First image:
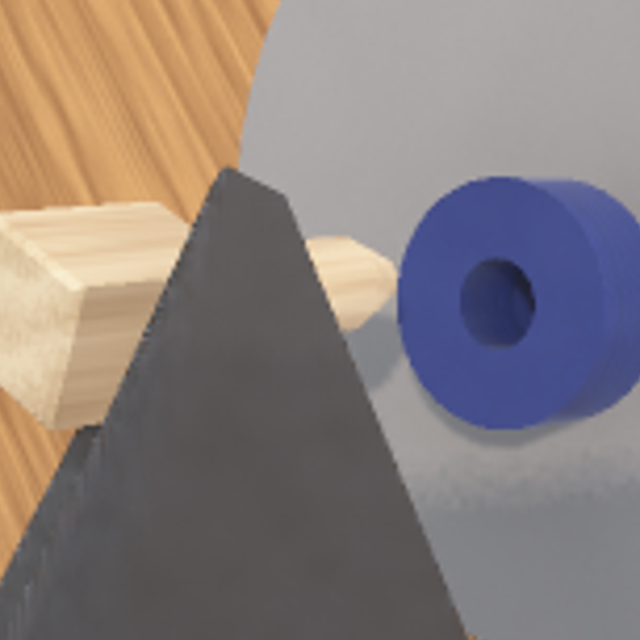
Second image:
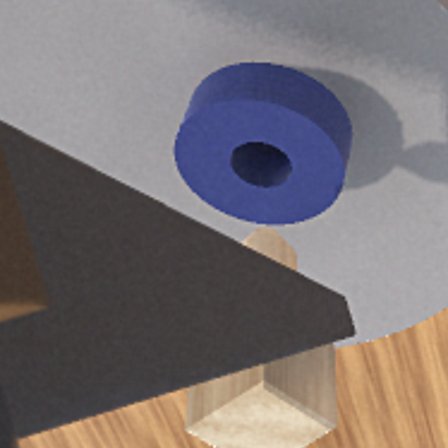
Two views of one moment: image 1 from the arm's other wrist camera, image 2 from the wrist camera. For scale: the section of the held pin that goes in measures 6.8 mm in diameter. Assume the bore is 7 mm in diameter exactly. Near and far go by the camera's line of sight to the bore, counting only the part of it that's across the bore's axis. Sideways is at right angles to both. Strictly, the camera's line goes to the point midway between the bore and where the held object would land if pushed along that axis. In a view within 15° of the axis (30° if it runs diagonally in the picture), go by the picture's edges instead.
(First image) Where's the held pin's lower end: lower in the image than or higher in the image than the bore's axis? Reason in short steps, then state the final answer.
Leading end at (383, 279), bore at (496, 303)
Gap along the axis ≈ 10.4 mm
Pushed straight in, it lands at (464, 275)
Its miss has a component of 29.9 px up in the image
Scale that way ≈ 13.07 px/mm
Offset = 29.9 / 13.07 = 2.3 mm
Final answer: higher
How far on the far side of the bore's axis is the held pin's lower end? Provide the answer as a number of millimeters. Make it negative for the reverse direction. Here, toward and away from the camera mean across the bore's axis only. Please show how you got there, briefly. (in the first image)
The first image: leading end at (383, 279), bore at (496, 303)
The second image: leading end at (265, 237), bore at (261, 164)
Let g be the gap along the axis, d the offset away from the first image's camera, and s the offset downward in the first image
s ≈ -2.3 mm
In the first image it looks 8.2 mm out along the axis: 0.57 g + 0.82 d + 0.01 s = 8.2
In the second image it looks 2.7 mm across the axis (right is positive): 1.0 d + 0.07 s = 2.7
Solving: g = 10.3 mm, d = 2.9 mm
Final answer: 2.9
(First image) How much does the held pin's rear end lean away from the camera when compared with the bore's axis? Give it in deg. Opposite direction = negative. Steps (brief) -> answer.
If it were straight, the held pin would be seen about 38° from end-on
It's seen about 45° from end-on
Its rear end leans 45 - 38 = 7° away from the camera, so its leading end points towards the camera
Final answer: 7
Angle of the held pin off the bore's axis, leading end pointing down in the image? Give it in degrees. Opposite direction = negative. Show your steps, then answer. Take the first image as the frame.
Leading end at (383, 279)
30 mm back along its center line: (48, 318)
If it were straight, that would be at (88, 291)
The difference has a component of 24.7 px down in the image
At about 16.05 px/mm, that's 24.7 / 16.05 = 1.5 mm
Its rear end leans asin(1.5 / 30) = 3° that way, so its leading end points up in the image
Final answer: -3
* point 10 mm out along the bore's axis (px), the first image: (418, 308)
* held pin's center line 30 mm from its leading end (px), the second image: (263, 415)
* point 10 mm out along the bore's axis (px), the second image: (246, 213)
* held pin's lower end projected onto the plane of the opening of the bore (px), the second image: (279, 186)
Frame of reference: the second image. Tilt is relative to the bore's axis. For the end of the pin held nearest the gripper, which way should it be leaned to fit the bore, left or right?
left
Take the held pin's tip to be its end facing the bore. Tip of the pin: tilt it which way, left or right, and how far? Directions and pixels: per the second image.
8° to the right
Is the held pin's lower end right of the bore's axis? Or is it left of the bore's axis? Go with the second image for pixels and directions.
right
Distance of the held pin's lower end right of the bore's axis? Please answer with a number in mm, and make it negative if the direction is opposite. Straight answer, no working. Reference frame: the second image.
2.7
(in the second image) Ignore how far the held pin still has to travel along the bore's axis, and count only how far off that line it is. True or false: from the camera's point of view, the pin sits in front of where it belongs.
False
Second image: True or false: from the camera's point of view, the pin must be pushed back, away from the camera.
False
